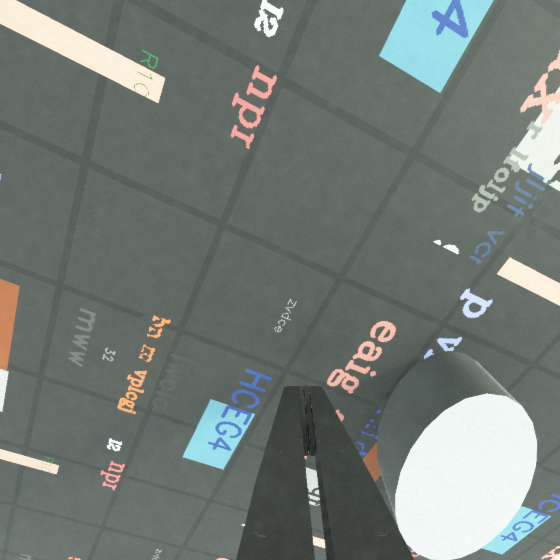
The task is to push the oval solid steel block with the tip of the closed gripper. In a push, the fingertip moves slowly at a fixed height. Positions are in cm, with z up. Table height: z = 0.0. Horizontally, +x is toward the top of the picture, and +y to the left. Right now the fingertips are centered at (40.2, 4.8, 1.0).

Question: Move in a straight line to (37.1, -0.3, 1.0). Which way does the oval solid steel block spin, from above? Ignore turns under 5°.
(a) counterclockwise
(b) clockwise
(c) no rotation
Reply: c

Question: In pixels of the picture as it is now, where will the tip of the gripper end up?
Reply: (415, 444)

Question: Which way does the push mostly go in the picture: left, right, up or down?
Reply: right

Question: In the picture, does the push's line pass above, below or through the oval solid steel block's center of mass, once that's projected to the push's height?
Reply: Through it
